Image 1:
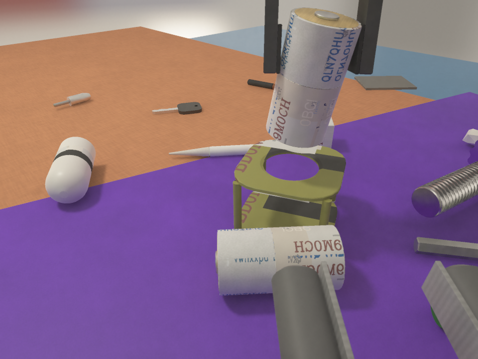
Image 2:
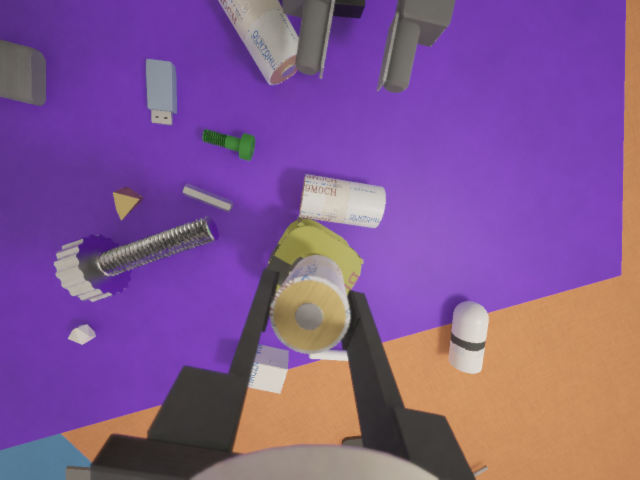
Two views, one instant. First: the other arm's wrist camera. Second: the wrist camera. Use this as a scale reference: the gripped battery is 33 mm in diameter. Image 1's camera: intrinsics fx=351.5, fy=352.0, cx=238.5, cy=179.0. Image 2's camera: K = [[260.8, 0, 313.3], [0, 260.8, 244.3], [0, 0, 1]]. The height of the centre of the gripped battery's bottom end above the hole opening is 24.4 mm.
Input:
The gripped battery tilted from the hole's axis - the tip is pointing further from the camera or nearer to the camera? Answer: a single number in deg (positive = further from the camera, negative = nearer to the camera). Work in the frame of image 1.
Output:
4
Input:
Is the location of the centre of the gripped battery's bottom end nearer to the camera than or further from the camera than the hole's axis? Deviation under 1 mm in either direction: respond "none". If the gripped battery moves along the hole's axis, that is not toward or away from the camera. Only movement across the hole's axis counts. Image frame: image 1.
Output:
nearer
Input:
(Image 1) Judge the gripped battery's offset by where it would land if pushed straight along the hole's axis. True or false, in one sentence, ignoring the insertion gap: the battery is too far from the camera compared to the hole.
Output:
False, it is not too far from the camera.
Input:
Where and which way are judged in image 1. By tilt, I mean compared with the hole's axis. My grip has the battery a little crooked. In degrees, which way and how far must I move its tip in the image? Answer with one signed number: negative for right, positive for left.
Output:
-10°
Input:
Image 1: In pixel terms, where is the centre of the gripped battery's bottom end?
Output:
(294,131)
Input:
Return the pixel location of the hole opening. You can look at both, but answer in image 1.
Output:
(291,164)
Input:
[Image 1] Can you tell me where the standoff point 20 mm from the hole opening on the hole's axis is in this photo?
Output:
(293,134)
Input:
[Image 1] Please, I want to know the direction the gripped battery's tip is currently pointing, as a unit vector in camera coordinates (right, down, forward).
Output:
[-0.14, 0.77, 0.62]
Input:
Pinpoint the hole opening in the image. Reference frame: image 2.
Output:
(312,275)
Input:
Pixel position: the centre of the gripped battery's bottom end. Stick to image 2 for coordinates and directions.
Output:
(317,280)
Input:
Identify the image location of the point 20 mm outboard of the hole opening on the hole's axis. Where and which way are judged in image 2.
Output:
(314,286)
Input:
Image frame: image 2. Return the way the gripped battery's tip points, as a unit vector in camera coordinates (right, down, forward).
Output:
[0.06, -0.10, 0.99]
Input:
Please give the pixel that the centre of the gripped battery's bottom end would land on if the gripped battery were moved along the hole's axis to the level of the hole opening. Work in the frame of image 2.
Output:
(314,268)
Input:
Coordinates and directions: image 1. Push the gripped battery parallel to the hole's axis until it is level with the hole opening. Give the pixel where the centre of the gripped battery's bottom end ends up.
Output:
(291,169)
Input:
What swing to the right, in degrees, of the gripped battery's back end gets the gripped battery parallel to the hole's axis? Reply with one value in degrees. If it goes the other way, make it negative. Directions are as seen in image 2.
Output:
6
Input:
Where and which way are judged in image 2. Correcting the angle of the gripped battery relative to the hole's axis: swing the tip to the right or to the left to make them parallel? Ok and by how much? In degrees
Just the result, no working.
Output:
left, 6°
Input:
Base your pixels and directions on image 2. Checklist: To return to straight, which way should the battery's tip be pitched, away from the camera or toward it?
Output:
The tip should be pitched 9° toward the camera.
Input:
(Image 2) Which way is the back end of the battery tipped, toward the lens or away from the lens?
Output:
Toward the lens
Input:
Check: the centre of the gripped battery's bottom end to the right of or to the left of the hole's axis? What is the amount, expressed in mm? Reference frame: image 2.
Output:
right, 2.6 mm
